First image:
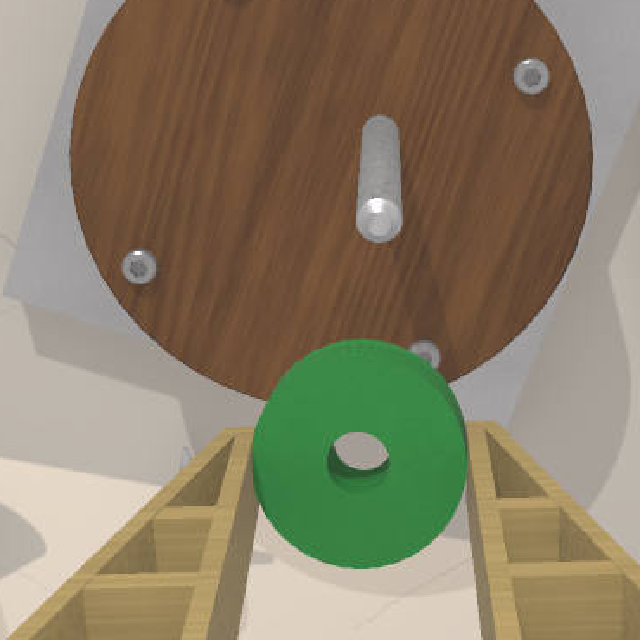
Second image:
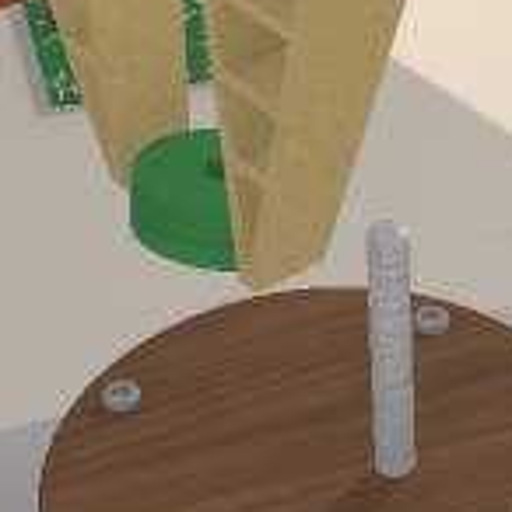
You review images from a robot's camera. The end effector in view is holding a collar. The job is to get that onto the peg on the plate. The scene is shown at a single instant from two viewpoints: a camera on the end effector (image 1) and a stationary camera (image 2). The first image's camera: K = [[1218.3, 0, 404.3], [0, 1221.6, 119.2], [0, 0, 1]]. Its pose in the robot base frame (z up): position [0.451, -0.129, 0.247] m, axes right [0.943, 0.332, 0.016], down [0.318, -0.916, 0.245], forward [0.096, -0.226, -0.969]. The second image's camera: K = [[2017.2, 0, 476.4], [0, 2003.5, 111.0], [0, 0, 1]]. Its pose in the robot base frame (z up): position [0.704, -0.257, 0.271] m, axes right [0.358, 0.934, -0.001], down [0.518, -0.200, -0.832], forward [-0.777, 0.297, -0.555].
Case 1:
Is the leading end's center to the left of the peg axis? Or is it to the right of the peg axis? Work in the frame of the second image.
left
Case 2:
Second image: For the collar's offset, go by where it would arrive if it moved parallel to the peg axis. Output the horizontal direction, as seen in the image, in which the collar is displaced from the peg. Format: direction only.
left
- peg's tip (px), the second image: (387, 225)
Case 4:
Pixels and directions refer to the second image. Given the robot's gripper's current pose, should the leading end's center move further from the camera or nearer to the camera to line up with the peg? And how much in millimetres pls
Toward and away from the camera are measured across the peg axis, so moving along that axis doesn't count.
13.3 mm further
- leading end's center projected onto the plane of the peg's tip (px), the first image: (364, 399)
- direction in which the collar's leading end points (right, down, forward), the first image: [0.04, -0.07, 1.00]
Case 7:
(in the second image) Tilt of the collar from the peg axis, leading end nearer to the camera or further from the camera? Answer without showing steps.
nearer
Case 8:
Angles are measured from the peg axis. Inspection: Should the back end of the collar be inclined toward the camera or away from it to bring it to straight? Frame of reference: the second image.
The back end should be inclined 9° toward the camera.
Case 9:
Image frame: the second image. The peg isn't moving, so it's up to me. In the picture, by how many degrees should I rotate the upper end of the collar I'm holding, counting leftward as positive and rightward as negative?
7°
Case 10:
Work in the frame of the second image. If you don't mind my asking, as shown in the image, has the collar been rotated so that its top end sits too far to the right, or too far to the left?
Its top end sits 7° too far to the right.
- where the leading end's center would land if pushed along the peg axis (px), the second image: (234, 289)
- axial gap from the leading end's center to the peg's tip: 12.0 mm
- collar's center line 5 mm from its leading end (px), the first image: (360, 452)
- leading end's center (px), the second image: (228, 224)
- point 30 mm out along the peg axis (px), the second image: (381, 61)
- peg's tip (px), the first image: (379, 224)
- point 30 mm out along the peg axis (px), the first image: (378, 308)
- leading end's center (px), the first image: (363, 440)
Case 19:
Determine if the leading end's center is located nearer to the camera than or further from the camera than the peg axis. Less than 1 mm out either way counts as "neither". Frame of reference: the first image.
further
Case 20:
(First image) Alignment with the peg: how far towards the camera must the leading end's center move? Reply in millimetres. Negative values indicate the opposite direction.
26.8
